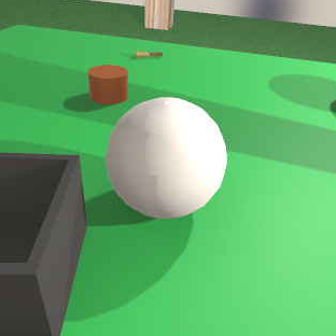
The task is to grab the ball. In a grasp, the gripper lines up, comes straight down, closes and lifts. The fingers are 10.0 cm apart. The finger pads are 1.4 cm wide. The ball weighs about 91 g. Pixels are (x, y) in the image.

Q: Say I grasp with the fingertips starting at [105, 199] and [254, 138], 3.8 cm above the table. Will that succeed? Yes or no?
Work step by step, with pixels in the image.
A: Way in: clear.
The fingers overlap it by 2.7 cm from their tips.
Width at the pads: 6.0 cm
Once gripped, the pads press on it about 20° from head-on.
Weight: about 91 g
Center of mass: [166, 157], 1.7 cm horizontally from the middle of where it's gripped
The pads can hold that.
Answer: Yes
